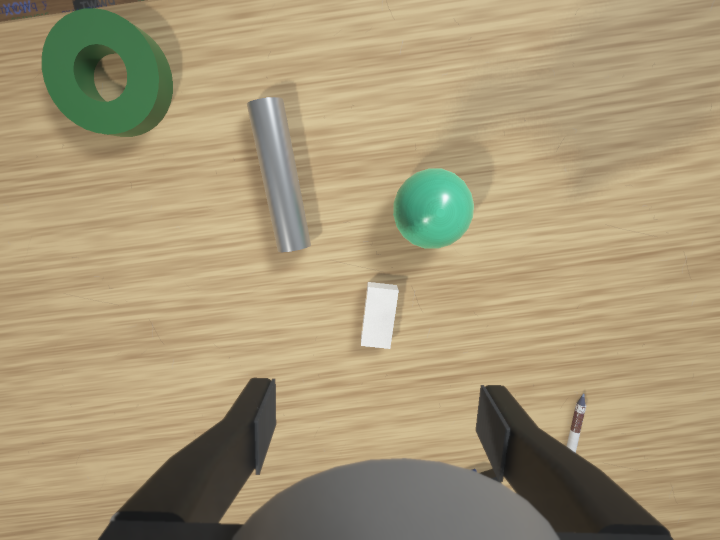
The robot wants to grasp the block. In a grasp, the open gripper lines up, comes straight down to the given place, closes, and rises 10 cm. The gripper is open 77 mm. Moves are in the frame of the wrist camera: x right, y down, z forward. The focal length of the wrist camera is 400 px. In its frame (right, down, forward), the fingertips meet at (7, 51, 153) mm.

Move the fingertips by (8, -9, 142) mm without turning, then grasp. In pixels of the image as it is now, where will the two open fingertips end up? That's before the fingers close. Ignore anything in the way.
(327, 326) and (431, 329)

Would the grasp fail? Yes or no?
No

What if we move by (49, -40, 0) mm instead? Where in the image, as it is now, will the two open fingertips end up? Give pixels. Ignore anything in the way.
(404, 297) and (604, 304)

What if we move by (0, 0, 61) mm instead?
(300, 364) and (444, 368)

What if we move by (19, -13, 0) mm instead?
(327, 367) and (528, 373)

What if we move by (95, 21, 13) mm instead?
(513, 442) and (697, 448)
